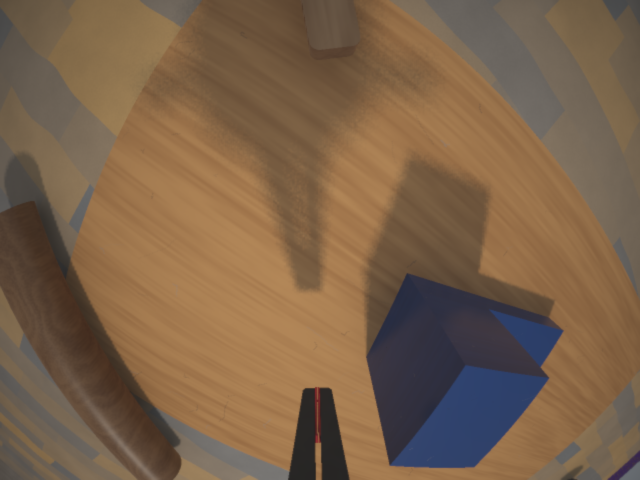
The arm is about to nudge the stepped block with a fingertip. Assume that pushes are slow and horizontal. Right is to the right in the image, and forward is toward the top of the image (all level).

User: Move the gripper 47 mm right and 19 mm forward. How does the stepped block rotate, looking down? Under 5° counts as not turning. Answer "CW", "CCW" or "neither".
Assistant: CW

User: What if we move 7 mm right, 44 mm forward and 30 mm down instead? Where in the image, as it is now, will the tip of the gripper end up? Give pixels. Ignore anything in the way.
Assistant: [332, 271]

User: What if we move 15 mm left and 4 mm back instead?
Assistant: [282, 396]

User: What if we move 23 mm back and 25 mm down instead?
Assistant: [317, 388]

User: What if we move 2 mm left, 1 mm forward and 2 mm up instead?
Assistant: [312, 392]

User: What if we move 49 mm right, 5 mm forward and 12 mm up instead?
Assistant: [437, 393]

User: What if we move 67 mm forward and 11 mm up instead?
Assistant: [316, 256]

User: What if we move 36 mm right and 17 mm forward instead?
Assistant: [404, 358]
